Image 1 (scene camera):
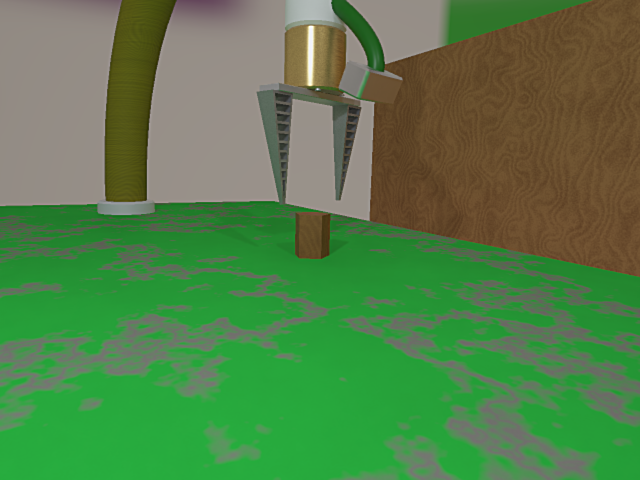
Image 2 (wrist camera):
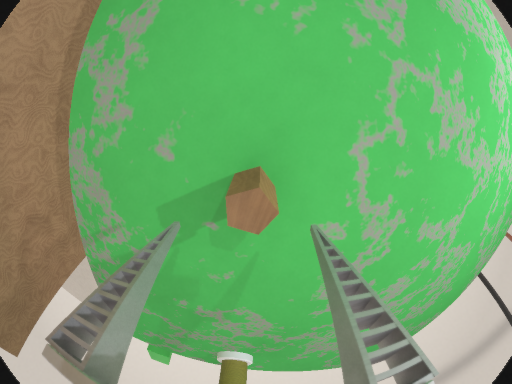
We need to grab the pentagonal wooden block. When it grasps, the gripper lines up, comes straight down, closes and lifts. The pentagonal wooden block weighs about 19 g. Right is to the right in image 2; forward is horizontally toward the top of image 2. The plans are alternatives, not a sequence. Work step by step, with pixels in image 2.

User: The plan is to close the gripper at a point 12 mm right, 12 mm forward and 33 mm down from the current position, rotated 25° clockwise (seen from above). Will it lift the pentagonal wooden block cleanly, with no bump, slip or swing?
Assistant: Open fingertips: (212, 162) and (310, 206)
Their height above the table: 19 mm
Way in: clear.
The fingers overlap it by 22 mm from their tips.
They meet a corner or a slope.
That's too steep for friction to hold.
Answer: No.

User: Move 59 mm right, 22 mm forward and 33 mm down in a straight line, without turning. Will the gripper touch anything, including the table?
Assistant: Path of the gripper's tip: (243, 227) to (330, 173)
Height above the table: 52 mm to 18 mm
After 34 mm, a finger hits the pentagonal wooden block at (226, 205).
Answer: Yes.

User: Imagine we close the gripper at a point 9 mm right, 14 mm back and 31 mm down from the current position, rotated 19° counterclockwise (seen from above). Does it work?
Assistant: Open fingertips: (213, 230) and (309, 203)
Their height above the table: 20 mm
Way in: clear.
The fingers overlap it by 21 mm from their tips.
They meet a corner or a slope.
That's too steep for friction to hold.
Answer: No.

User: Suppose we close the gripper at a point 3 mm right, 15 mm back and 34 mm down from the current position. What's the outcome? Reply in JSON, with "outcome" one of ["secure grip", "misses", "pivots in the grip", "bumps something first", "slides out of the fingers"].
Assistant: Open fingertips: (202, 216) and (302, 217)
Their height above the table: 18 mm
Way in: clear.
The fingers overlap it by 23 mm from their tips.
They meet a corner or a slope.
That's too steep for friction to hold.
Answer: {"outcome": "slides out of the fingers"}

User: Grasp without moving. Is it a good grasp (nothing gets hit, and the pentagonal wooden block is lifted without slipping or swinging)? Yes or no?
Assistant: Open fingertips: (179, 224) and (310, 227)
Their height above the table: 52 mm
Way in: clear.
Between the pads: nothing. They close 11 mm short of it.
Answer: No

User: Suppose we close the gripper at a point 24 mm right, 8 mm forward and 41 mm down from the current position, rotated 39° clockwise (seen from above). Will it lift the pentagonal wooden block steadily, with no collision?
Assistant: Open fingertips: (237, 153) and (314, 214)
Their height above the table: 11 mm
Way in: clear.
The fingers overlap it by 30 mm from their tips.
They only catch its edge, so the first finger pushes it aside.
Answer: No

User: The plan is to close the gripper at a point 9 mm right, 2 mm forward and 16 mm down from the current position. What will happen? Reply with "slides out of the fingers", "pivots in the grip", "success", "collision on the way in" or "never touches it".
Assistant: Open fingertips: (200, 208) and (319, 210)
Their height above the table: 36 mm
Way in: clear.
The fingers overlap it by 5 mm from their tips.
Width at the pads: 32 mm
Once gripped, the pads press on it head-on.
Weight: about 19 g
Center of mass: (251, 197), 2 mm horizontally from the middle of where it's gripped
The pads can hold that.
Answer: success

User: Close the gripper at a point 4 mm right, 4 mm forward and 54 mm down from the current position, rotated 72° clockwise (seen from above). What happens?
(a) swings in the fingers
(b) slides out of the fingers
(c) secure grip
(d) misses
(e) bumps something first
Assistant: Open fingertips: (237, 139) and (266, 222)
Their height above the table: -3 mm
Way in: a finger hits the table at (268, 223).
Answer: e
